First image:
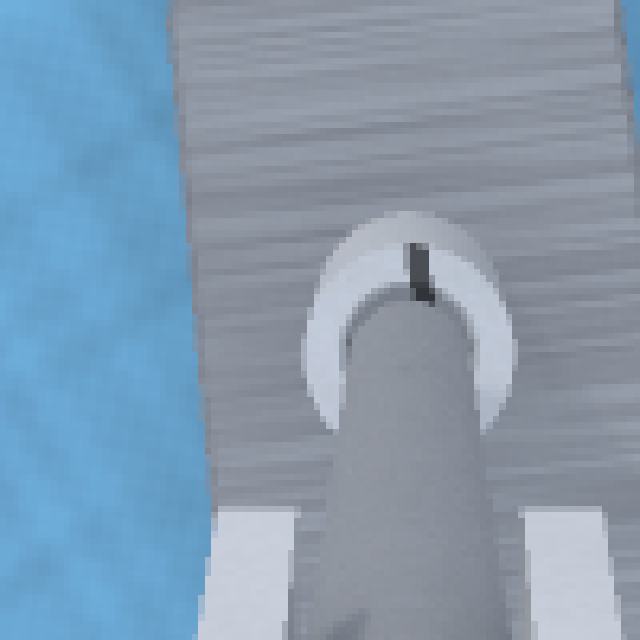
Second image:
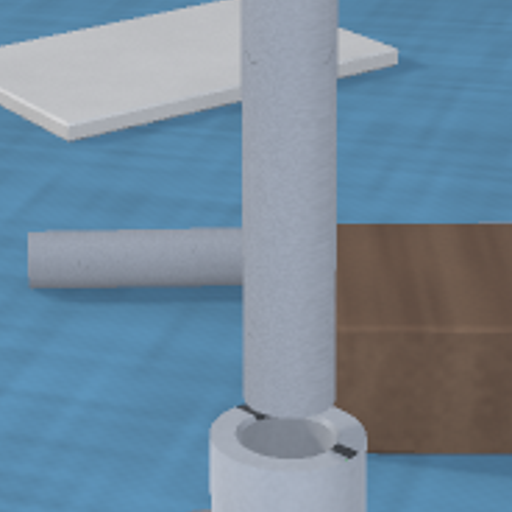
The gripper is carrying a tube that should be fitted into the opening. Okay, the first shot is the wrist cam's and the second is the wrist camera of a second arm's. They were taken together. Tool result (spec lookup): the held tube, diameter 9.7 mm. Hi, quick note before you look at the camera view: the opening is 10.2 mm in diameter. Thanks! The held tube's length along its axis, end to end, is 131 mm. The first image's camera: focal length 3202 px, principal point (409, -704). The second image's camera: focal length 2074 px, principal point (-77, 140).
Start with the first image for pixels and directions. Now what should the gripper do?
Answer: It's lined up and straight, so slide it straight in.
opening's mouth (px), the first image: (409, 354)
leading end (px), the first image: (409, 364)
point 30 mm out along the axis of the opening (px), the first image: (409, 410)
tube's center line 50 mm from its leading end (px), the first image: (409, 470)
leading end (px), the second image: (289, 397)
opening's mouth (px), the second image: (287, 434)
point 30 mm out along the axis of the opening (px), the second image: (287, 174)
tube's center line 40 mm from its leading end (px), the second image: (289, 40)
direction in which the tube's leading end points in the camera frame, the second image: [0.06, 0.94, 0.33]
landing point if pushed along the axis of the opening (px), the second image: (289, 434)
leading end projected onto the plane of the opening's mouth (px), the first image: (409, 357)
